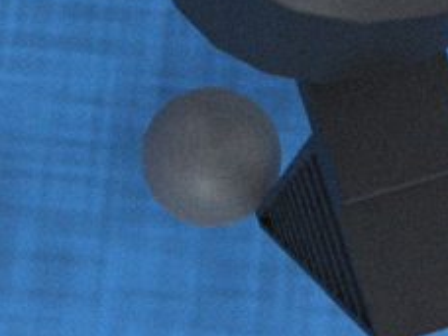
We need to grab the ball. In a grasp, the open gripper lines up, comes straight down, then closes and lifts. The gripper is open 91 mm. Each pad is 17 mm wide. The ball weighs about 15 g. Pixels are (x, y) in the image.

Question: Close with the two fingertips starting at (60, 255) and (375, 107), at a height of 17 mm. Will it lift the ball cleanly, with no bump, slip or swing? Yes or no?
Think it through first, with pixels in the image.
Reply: Way in: clear.
The fingers overlap it by 20 mm from their tips.
Width at the pads: 35 mm
Once gripped, the pads press on it head-on.
Weight: about 15 g
Center of mass: (210, 156), 7 mm horizontally from the middle of where it's gripped
The pads can hold that.
Answer: Yes
